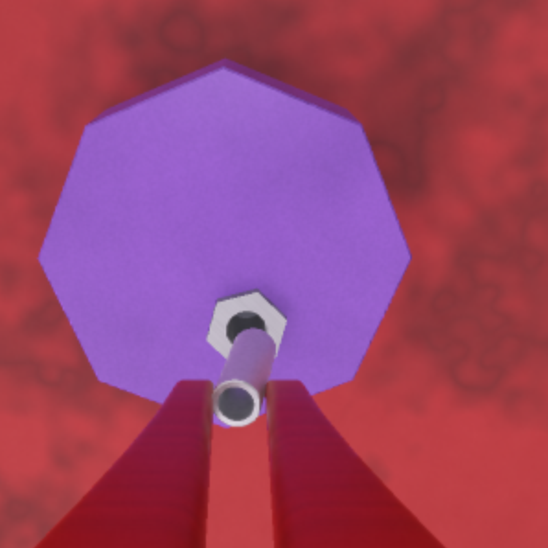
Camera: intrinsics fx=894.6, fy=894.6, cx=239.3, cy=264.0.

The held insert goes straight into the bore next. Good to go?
No. Tilt the held insert's tail end 8° right, pivoting on its tip. Move the held insert 1.3 mm left and 5.9 mm farther from the camera. Then guide it straight in.
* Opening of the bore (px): (246, 330)
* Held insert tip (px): (254, 349)
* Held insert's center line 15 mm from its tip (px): (242, 384)
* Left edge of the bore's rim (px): (226, 331)
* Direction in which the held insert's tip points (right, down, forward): [0.14, -0.27, 0.95]
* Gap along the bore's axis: 24.9 mm
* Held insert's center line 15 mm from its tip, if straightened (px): (256, 385)
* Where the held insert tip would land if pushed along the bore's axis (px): (252, 301)
